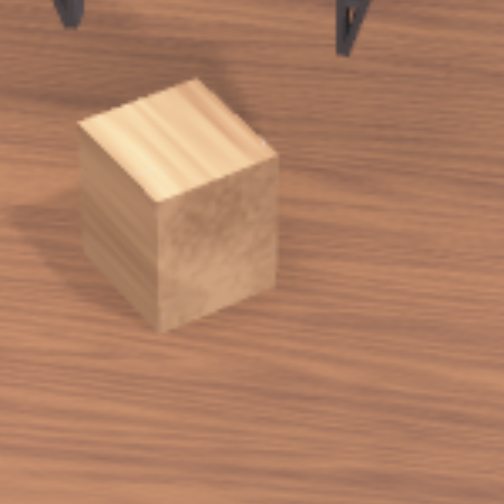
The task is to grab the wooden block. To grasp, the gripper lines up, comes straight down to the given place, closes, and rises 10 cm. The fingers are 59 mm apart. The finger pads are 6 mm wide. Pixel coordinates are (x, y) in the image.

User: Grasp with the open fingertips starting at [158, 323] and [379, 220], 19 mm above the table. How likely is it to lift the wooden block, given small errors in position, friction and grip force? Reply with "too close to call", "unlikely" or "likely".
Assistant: unlikely
